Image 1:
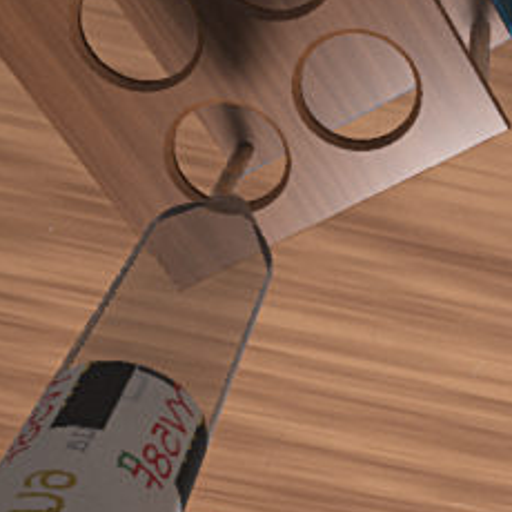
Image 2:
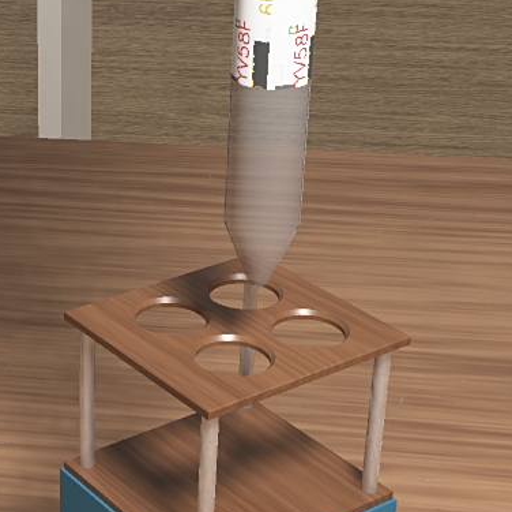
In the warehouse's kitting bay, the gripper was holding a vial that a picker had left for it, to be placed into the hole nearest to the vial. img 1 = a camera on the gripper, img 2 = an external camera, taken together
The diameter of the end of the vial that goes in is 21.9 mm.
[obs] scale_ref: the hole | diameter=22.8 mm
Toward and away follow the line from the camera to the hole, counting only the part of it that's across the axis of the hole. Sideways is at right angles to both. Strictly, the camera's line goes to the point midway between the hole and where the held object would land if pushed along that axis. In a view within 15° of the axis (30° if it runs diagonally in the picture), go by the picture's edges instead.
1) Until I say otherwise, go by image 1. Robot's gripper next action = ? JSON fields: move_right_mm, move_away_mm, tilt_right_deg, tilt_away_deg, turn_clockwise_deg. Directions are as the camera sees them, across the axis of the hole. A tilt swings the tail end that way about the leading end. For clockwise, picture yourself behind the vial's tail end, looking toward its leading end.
{"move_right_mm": -5.2, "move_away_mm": 4.2, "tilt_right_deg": 0, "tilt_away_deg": 0, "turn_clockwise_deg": 0}
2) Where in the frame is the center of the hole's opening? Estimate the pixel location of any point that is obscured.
(227, 158)
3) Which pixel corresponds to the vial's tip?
(233, 207)
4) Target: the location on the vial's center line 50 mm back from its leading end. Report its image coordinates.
(153, 367)
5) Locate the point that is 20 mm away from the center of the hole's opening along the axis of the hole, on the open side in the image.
(202, 203)
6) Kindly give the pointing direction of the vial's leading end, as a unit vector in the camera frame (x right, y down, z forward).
[0.00, -0.45, 0.89]
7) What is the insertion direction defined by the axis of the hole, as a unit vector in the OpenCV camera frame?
[0.00, -0.45, 0.89]
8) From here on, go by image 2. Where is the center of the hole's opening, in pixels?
(232, 354)
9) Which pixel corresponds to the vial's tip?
(257, 282)
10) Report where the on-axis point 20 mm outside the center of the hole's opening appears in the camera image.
(236, 296)
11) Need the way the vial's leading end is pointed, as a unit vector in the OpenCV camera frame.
[0.03, 0.91, 0.42]
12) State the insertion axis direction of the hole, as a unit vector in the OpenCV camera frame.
[0.03, 0.91, 0.42]
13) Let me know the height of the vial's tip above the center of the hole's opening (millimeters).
23.9 mm
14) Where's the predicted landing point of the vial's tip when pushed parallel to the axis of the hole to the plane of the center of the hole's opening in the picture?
(253, 352)
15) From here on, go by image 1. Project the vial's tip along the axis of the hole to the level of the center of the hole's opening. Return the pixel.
(259, 153)
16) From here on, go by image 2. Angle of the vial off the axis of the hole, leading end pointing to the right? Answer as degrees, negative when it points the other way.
0
